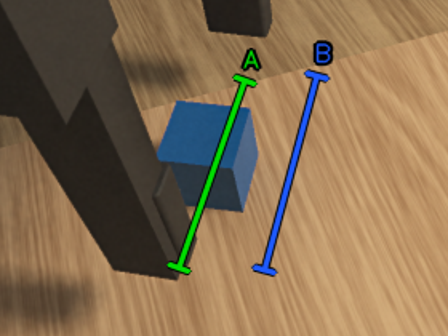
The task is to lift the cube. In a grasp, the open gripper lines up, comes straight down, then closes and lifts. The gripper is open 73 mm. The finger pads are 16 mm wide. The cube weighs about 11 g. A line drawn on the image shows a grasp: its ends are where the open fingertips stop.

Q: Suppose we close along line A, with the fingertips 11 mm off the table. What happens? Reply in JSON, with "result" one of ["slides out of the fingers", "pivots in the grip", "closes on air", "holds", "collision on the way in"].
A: {"result": "holds"}
